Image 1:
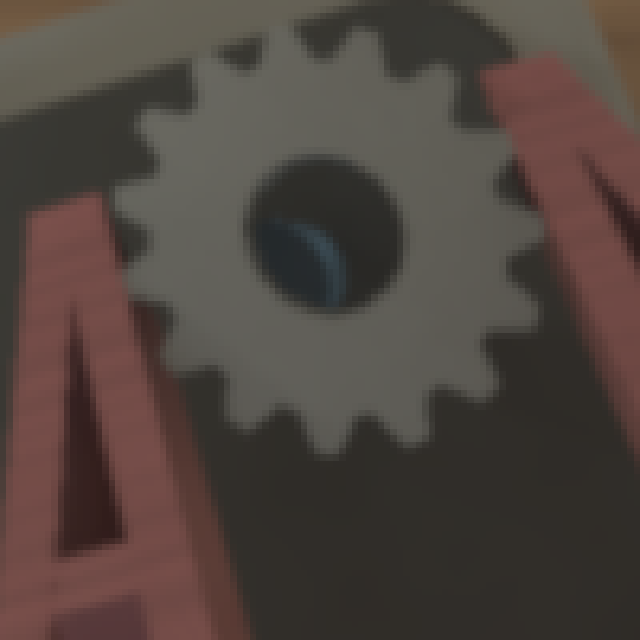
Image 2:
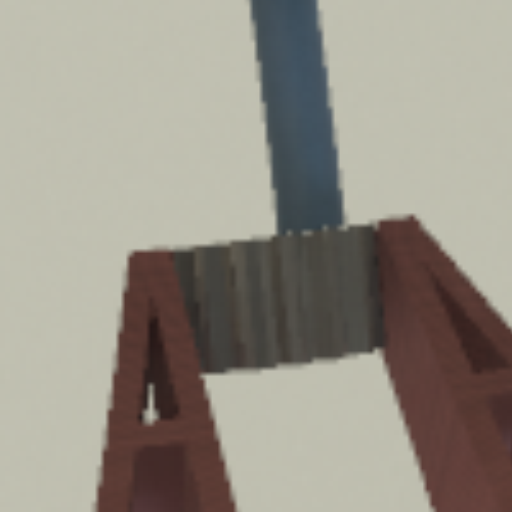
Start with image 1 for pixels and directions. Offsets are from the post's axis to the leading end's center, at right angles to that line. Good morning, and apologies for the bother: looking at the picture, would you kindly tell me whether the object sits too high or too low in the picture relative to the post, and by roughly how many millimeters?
Too high, by 2.8 mm
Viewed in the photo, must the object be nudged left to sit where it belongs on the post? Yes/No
Yes
